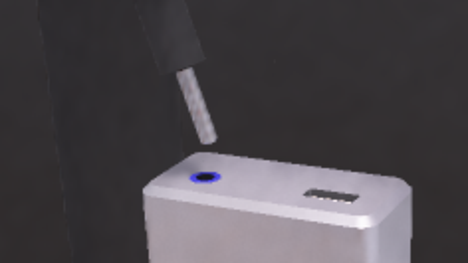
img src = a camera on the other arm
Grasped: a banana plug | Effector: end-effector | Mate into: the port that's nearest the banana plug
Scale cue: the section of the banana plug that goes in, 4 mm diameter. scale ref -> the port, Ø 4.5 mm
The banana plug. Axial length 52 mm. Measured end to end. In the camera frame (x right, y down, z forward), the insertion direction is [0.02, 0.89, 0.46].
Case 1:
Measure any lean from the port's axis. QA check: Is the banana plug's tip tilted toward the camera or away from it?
The tip is tilted 10.3° toward the camera.
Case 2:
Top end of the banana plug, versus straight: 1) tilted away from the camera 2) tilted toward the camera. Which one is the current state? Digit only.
1
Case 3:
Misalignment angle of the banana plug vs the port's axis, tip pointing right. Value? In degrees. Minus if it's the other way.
15.8
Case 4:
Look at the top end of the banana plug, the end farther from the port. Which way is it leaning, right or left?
Left
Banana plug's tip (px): (210, 142)
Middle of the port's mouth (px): (205, 177)
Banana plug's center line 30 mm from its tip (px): (163, 14)
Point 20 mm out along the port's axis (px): (199, 94)
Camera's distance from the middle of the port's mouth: 26.0 cm
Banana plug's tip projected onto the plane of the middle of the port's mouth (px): (212, 178)
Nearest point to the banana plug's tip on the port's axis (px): (202, 141)
